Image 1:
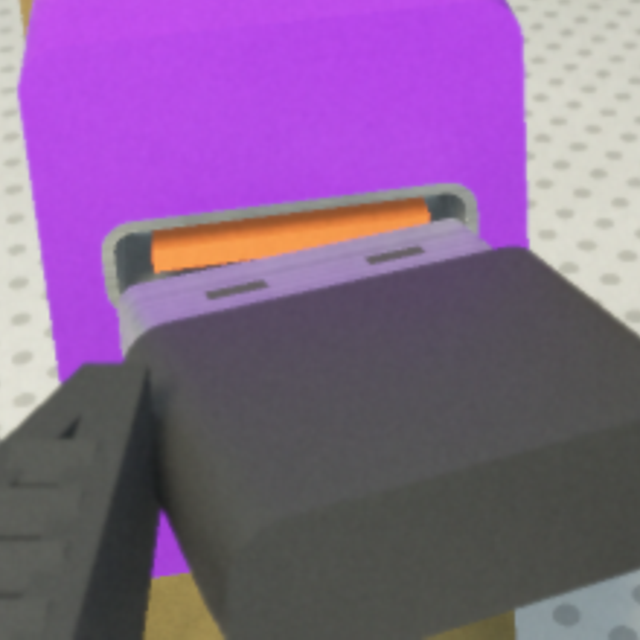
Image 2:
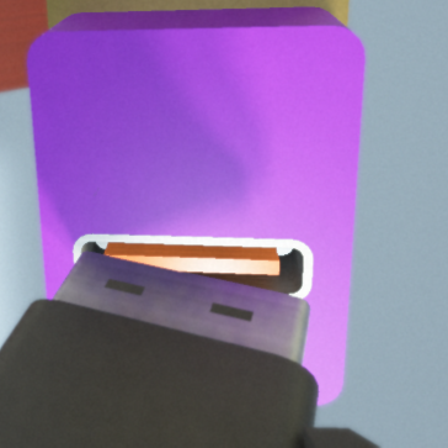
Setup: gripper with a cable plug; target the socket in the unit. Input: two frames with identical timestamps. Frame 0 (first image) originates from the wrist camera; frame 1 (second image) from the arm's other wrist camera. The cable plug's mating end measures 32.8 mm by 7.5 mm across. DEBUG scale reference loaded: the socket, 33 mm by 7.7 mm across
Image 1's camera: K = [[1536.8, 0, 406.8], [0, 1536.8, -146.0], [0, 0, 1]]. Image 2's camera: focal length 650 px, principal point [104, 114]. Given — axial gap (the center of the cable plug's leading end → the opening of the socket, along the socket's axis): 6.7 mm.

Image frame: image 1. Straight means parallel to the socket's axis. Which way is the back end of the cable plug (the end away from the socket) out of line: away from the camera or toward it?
Toward it
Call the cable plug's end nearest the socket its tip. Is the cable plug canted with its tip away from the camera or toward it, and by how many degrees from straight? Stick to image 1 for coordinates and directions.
Tip away from the camera, 10°
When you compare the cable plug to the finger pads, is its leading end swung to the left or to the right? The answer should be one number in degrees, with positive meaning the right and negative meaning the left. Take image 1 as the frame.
-22
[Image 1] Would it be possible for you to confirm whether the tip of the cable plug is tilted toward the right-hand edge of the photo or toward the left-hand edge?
It is tilted toward the left-hand edge.
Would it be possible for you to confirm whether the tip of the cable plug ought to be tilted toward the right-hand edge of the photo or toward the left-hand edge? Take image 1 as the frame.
It ought to be tilted toward the right-hand edge.
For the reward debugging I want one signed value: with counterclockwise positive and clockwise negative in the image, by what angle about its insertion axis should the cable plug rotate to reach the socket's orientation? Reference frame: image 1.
2°
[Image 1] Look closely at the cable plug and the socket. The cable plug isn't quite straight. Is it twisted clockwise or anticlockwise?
clockwise
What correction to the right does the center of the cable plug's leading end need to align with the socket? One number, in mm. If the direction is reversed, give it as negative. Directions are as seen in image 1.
0.0
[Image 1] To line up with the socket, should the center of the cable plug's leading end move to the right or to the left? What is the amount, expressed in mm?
0.0 mm
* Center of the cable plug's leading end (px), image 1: [300, 289]
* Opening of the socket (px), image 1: [293, 248]
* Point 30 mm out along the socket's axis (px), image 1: [327, 468]
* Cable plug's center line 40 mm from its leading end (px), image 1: [487, 515]
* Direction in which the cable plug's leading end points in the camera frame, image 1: [-0.37, -0.11, 0.92]
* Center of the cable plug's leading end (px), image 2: [188, 292]
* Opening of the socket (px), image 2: [189, 267]
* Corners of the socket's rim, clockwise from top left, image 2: [80, 240], [304, 247], [302, 294], [83, 285]
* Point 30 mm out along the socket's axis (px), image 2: [180, 412]
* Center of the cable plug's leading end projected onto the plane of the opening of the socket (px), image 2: [189, 267]
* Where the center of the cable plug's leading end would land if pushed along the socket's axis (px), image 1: [294, 247]
